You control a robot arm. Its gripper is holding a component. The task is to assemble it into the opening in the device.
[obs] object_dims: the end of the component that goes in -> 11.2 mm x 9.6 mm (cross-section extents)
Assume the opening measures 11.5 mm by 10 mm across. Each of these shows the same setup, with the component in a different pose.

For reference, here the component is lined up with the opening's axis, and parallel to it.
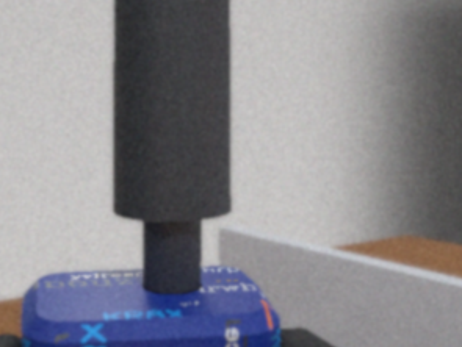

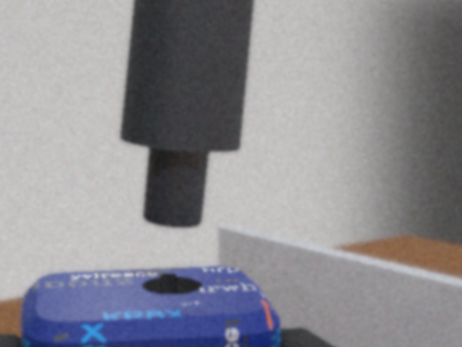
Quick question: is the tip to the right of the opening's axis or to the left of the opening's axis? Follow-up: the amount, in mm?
0 mm

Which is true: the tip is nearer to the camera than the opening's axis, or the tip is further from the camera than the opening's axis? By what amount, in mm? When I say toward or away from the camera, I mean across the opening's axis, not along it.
0 mm

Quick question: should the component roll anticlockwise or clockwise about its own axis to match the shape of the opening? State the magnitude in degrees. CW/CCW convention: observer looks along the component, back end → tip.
1.6° clockwise

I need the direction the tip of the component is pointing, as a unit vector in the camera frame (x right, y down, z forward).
[-0.08, 0.94, 0.32]

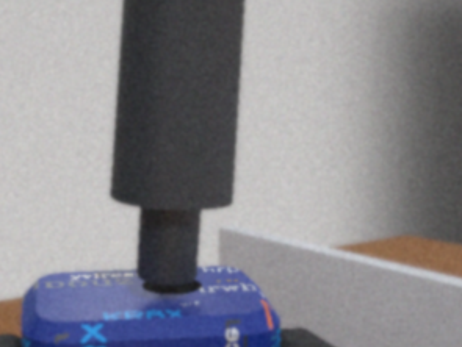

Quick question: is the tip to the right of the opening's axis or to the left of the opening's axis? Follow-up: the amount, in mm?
1 mm left

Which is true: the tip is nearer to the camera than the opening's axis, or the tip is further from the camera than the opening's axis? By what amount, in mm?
6 mm nearer

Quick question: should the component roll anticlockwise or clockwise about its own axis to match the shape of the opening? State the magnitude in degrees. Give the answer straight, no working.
1.3° clockwise

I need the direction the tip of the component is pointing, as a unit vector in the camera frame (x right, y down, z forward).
[-0.05, 0.94, 0.32]

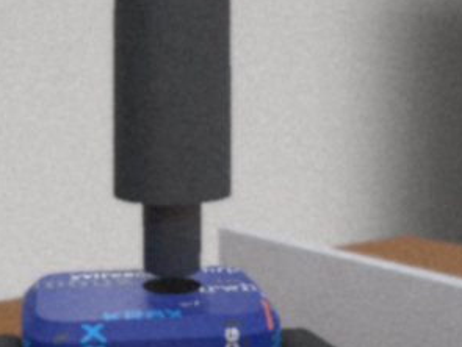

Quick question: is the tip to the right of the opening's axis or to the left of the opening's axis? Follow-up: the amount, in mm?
0 mm

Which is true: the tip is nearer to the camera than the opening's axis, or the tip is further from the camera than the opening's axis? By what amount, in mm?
0 mm

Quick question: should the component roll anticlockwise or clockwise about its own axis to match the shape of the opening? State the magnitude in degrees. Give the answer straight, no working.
0.0°

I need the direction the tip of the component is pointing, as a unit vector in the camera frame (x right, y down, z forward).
[0.01, 0.94, 0.33]

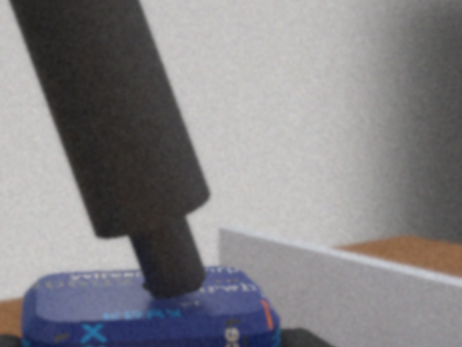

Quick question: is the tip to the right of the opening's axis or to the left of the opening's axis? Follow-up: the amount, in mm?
1 mm right

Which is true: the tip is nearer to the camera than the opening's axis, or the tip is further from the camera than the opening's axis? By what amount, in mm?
6 mm nearer

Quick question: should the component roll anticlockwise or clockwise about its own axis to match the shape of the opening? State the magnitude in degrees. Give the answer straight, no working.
10.0° anticlockwise

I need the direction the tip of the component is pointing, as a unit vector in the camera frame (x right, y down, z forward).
[0.34, 0.87, 0.36]

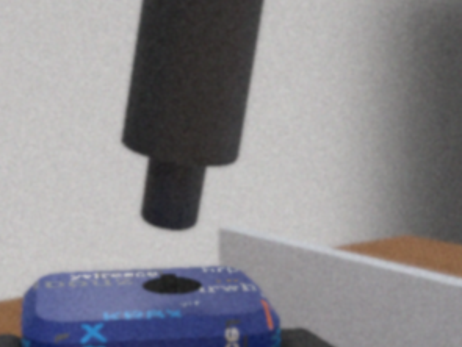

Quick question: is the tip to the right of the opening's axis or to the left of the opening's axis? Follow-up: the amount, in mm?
1 mm left

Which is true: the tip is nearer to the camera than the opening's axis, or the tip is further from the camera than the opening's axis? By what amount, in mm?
4 mm further

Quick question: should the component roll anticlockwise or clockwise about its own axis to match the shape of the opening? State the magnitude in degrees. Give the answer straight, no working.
14.9° anticlockwise

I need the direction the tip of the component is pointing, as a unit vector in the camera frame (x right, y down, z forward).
[-0.12, 0.87, 0.48]

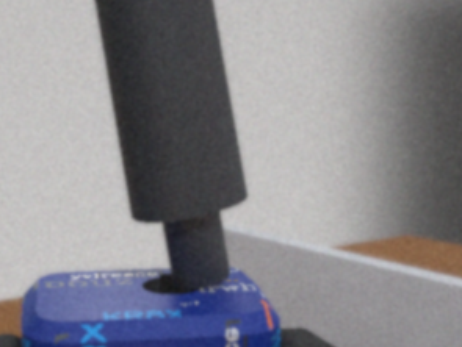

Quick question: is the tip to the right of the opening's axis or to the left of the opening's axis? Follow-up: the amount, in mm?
5 mm right

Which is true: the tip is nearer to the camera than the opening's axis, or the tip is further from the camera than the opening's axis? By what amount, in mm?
1 mm further

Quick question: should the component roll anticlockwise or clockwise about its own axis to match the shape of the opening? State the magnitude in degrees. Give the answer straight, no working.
4.0° clockwise

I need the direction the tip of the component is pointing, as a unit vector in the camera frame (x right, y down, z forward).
[0.19, 0.92, 0.34]

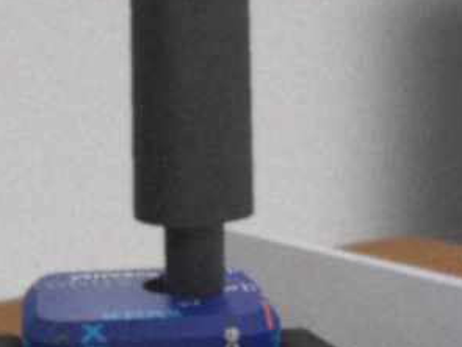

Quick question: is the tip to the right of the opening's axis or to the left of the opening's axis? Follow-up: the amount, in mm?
4 mm right

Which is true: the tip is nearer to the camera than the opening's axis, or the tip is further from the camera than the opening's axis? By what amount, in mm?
3 mm nearer

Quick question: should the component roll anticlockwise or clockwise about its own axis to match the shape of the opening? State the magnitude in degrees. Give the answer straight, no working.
11.0° clockwise

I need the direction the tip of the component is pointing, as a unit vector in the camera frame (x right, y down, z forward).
[0.04, 0.94, 0.33]
